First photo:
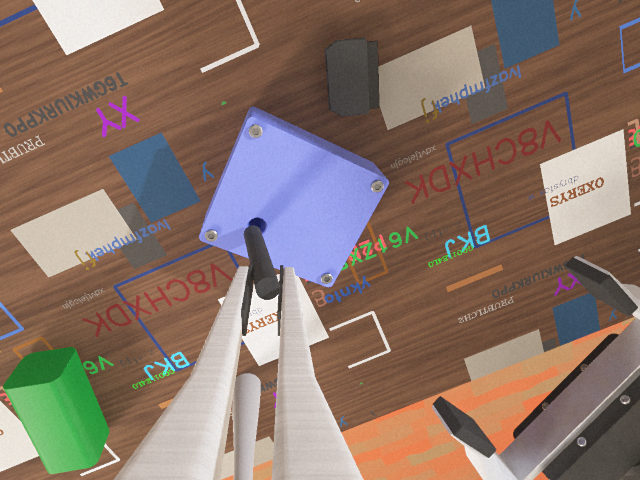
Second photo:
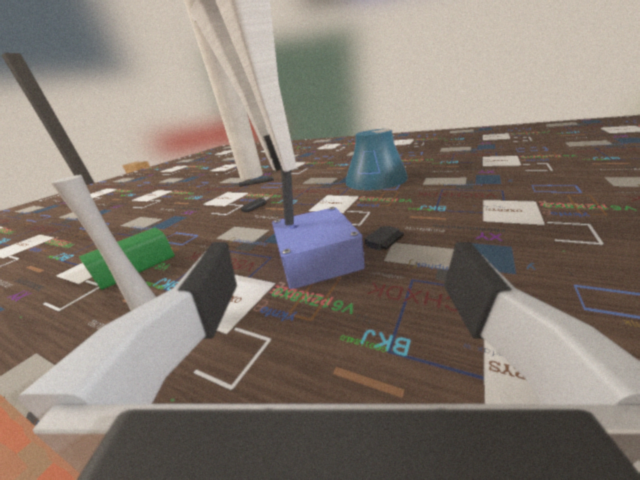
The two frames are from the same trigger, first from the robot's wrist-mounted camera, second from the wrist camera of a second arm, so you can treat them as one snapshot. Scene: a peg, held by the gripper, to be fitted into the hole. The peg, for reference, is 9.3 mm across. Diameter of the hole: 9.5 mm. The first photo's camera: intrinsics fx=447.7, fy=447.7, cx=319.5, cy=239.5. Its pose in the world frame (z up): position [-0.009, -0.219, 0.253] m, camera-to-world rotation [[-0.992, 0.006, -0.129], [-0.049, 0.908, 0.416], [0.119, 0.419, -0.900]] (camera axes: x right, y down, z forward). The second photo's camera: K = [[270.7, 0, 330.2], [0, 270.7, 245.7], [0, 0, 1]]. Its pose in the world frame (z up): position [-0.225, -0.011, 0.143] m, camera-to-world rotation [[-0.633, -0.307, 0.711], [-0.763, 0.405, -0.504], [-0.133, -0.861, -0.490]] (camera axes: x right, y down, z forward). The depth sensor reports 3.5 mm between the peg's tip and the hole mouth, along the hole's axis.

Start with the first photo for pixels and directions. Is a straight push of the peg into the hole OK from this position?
No. Swing the peg's rear end 5° left and 7° away from the camera, pivoting on its leading end. Shift the peg 2.1 mm right and 2.8 mm toward the camera. Then slide it straight in.
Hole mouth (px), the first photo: (257, 226)
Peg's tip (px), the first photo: (252, 234)
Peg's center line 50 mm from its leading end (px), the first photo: (262, 268)
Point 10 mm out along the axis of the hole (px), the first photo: (256, 234)
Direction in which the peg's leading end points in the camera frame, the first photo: [-0.22, -0.30, 0.93]
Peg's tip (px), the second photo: (289, 223)
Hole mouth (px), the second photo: (293, 226)
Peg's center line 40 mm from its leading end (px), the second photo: (286, 183)
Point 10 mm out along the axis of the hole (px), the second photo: (291, 217)
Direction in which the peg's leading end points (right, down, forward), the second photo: [-0.02, 0.87, 0.49]
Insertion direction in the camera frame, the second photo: [0.13, 0.86, 0.49]
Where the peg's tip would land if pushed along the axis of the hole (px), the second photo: (290, 226)
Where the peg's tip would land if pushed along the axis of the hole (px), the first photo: (252, 231)
